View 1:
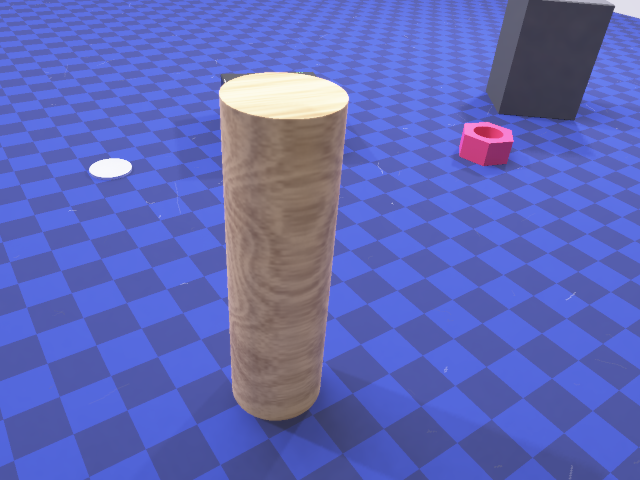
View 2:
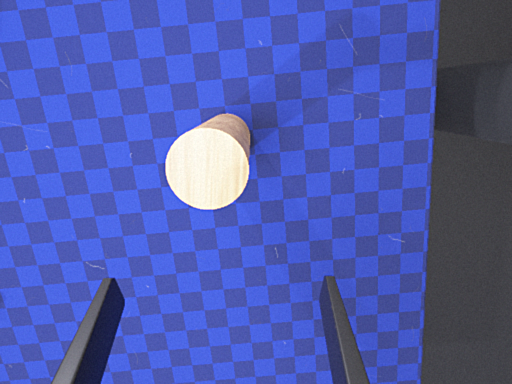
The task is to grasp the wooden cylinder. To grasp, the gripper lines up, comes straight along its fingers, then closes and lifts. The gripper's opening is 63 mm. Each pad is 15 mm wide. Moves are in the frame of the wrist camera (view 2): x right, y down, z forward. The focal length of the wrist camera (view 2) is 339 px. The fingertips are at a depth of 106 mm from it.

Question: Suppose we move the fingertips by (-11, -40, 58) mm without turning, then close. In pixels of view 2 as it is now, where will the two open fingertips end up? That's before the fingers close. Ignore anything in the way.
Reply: (144, 172) and (275, 171)

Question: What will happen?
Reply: It's held firmly, and lifts cleanly.

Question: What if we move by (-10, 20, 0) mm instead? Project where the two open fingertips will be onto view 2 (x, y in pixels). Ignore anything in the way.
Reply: (89, 352) and (290, 350)

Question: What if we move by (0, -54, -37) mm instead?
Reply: (47, 75) and (356, 74)
